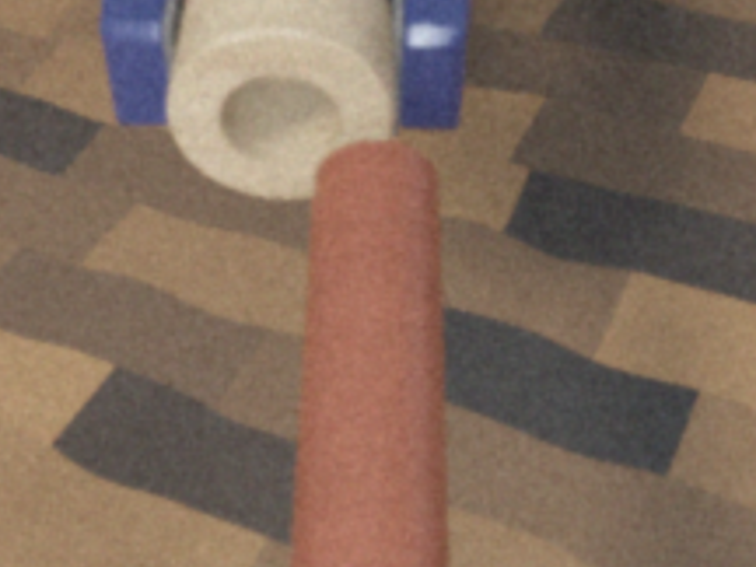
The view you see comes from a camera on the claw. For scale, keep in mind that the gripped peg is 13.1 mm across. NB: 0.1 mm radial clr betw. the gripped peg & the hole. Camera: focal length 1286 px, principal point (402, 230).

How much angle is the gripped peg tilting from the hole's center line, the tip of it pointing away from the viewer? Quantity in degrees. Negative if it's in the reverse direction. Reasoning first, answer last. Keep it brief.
If it were straight, the gripped peg would be seen about 45° from end-on
It's seen about 47° from end-on
Its tail end leans 47 - 45 = 2° away from the viewer, so its tip points toward the viewer
=> -2
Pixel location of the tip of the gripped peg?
(376, 183)
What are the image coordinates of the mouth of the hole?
(280, 121)
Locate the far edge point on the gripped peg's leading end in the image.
(372, 224)
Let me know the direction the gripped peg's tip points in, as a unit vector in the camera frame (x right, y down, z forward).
[0.00, -0.76, 0.65]
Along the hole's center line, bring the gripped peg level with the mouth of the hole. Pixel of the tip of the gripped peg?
(376, 131)
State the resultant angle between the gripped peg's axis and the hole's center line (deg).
3°
